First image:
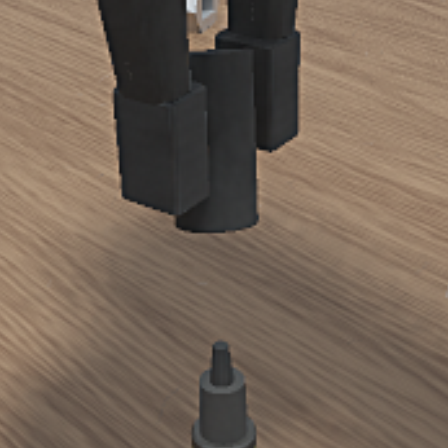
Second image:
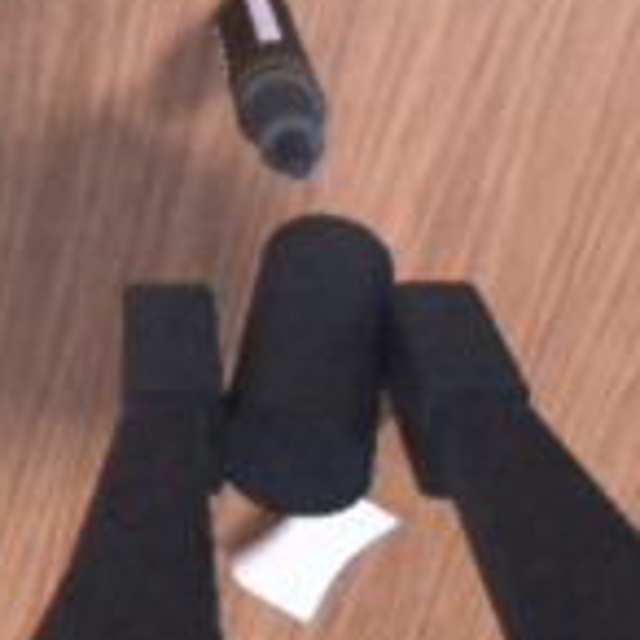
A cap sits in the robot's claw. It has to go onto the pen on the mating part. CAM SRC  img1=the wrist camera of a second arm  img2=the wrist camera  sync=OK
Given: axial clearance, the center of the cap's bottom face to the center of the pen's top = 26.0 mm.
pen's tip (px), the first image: x=220, y=345
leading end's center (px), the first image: x=216, y=224
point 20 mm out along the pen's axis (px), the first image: x=217, y=254
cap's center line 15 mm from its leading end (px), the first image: x=212, y=137
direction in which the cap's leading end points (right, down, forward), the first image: [0.06, 0.95, 0.32]
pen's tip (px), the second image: x=299, y=170
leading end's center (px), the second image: x=327, y=265
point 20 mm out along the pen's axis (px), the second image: x=320, y=240
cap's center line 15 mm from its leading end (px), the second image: x=311, y=358
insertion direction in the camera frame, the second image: [0.04, -0.35, 0.94]
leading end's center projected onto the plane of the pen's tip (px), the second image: x=298, y=170
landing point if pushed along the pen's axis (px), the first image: x=221, y=344
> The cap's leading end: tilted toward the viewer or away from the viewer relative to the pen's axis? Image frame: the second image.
toward
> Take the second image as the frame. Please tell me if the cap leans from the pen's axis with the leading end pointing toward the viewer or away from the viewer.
toward
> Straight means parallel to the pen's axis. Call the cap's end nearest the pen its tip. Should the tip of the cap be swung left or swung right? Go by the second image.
It should be swung left.
